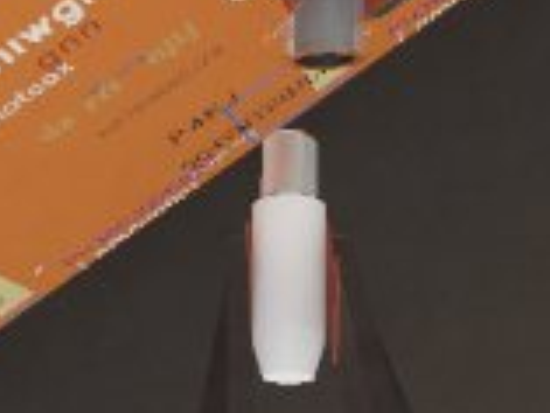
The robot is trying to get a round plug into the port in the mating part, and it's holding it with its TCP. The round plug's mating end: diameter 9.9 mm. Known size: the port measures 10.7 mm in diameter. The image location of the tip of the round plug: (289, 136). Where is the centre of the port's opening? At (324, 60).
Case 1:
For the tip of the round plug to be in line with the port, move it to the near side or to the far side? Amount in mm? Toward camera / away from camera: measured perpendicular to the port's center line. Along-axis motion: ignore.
Hard to tell from this view: probably between 14.0 mm to the near side and 2.0 mm to the near side. A closer look or another angle would help.
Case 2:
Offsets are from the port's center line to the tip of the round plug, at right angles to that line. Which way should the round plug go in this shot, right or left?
It should go right.
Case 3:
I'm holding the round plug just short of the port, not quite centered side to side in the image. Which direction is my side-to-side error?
Leftward.
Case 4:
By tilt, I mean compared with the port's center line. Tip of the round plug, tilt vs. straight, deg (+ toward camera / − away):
-15.1°
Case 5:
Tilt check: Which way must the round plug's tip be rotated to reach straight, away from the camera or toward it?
The tip must be rotated 15.1° toward the camera.
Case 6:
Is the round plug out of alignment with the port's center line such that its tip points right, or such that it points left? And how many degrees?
1.1° right
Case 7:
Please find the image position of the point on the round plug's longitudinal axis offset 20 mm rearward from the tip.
(288, 239)
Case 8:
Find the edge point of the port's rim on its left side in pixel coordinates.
(294, 60)
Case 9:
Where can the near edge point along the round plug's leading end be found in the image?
(289, 128)
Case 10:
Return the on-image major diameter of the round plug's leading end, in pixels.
38
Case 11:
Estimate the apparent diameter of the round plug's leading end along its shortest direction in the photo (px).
16
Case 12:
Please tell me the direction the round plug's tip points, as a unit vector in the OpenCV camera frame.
[0.02, -0.93, 0.35]
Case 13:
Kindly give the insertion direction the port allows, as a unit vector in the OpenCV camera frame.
[-0.02, -0.99, 0.10]
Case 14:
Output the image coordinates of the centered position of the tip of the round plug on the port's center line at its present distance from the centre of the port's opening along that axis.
(326, 129)
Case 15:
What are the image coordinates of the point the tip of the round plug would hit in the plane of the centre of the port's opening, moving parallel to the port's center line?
(288, 70)
